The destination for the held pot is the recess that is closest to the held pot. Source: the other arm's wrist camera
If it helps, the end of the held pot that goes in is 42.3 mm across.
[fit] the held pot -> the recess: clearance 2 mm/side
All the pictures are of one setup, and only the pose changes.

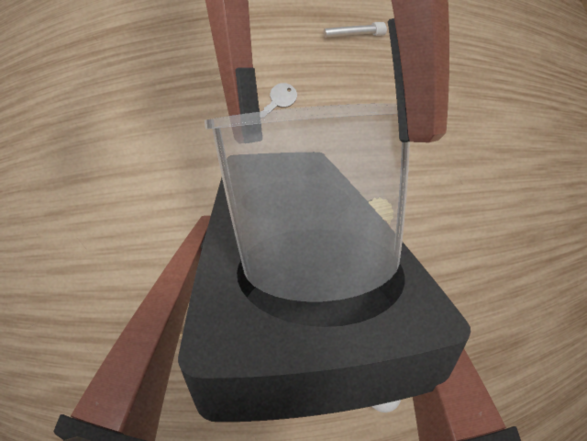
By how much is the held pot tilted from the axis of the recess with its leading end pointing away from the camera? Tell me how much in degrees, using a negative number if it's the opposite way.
-5
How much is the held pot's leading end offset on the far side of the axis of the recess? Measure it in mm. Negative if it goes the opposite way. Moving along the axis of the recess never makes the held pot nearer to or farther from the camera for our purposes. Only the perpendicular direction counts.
0
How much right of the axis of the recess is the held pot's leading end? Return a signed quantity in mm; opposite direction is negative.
0
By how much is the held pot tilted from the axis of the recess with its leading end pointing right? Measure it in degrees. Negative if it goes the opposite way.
6
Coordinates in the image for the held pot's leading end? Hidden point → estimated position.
[321, 257]

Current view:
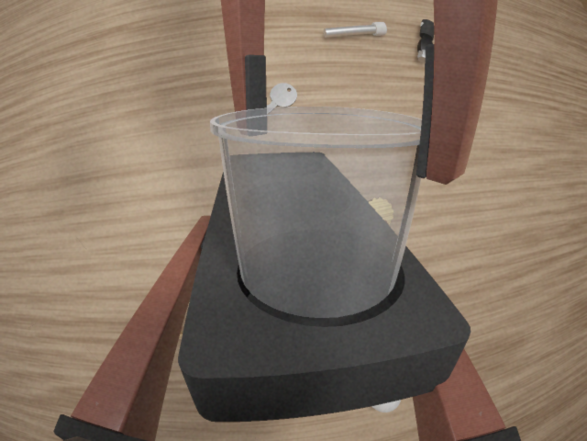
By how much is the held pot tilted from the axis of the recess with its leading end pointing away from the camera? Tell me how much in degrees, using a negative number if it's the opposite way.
0
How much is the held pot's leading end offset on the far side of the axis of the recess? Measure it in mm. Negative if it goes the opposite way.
-1
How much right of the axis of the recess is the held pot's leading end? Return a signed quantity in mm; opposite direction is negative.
-1
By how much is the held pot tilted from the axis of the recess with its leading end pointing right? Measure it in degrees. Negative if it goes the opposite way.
0
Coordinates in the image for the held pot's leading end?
[319, 264]

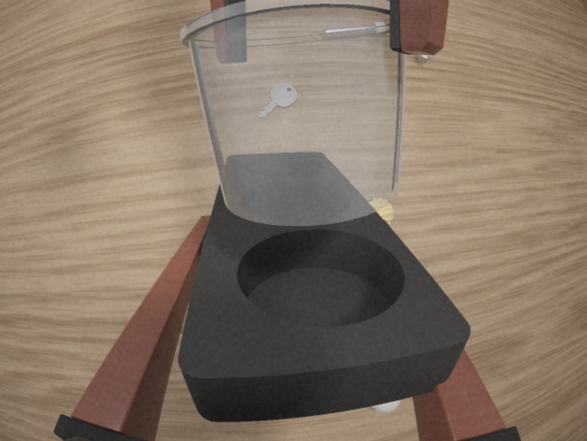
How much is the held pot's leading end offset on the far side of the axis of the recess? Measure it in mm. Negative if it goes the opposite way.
0
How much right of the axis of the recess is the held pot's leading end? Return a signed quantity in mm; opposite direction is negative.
-3
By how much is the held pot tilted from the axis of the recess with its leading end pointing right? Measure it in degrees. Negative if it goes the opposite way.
5
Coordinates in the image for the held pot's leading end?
[311, 186]

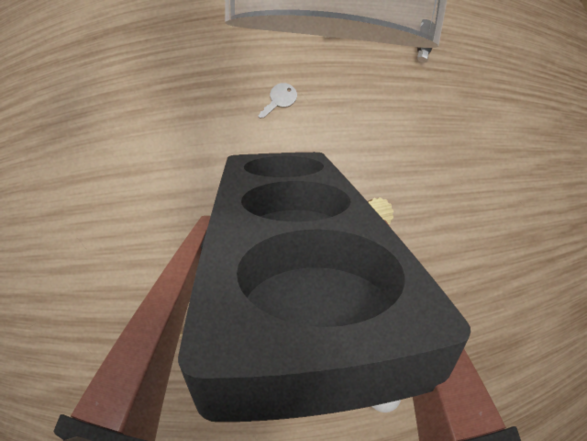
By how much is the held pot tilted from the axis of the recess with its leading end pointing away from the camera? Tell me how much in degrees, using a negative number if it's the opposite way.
4
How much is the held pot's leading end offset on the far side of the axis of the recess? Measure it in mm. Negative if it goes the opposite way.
-6
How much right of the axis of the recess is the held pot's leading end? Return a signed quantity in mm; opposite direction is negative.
1
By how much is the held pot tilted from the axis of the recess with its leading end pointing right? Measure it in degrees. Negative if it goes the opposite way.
-5
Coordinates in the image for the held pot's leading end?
[332, 30]

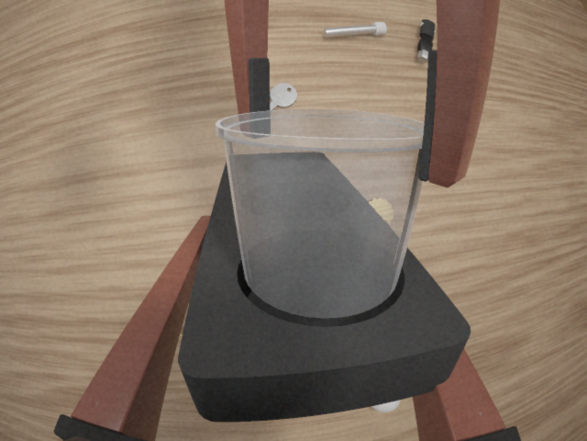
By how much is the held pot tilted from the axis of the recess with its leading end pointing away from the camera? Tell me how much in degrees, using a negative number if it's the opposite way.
0
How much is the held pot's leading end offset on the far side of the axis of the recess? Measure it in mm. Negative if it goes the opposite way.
0
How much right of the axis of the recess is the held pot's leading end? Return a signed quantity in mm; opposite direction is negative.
0
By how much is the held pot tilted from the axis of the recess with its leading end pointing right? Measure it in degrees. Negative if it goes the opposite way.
0
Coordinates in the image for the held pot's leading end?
[321, 265]

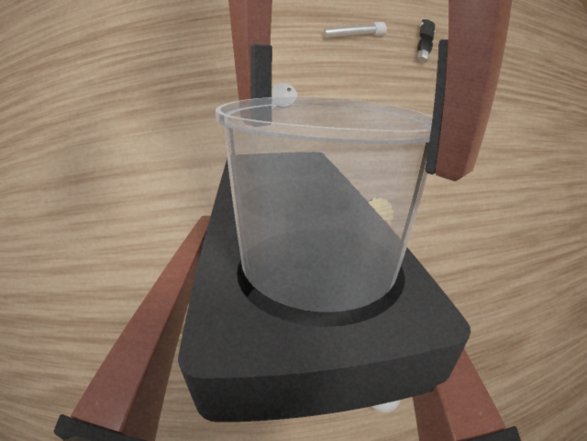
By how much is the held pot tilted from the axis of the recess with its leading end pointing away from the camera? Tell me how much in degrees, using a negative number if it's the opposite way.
2
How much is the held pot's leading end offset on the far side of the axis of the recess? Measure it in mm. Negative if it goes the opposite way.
0
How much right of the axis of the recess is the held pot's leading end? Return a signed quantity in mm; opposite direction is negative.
0
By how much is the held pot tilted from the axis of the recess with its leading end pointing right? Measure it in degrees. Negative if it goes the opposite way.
-2
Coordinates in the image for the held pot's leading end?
[320, 257]

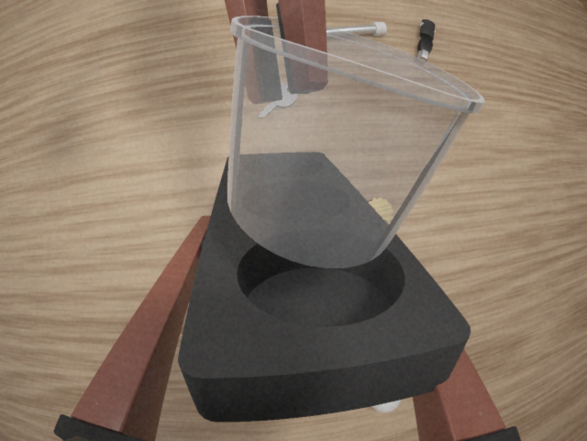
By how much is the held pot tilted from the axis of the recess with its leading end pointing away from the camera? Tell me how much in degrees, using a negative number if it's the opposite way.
14
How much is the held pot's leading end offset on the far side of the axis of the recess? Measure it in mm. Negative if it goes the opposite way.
0
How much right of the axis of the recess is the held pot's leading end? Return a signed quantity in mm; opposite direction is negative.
-3
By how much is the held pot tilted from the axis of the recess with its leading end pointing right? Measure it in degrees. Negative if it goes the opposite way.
-14
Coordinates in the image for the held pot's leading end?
[312, 202]

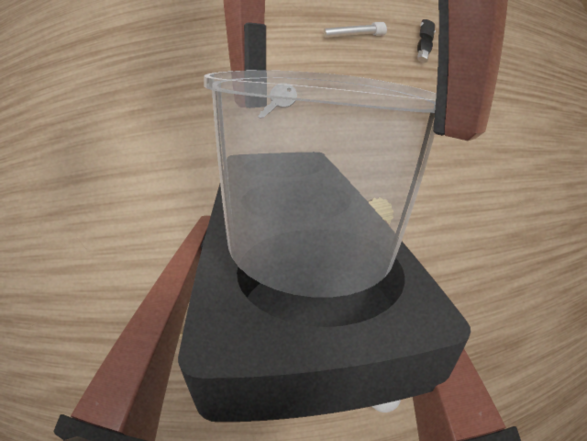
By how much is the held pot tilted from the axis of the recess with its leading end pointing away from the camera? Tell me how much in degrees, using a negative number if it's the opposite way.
4
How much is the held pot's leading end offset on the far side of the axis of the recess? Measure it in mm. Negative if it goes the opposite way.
-3
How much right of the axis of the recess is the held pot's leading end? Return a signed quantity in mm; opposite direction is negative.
-3
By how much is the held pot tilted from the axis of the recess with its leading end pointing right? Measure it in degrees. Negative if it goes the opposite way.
-4
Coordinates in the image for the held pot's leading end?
[312, 239]
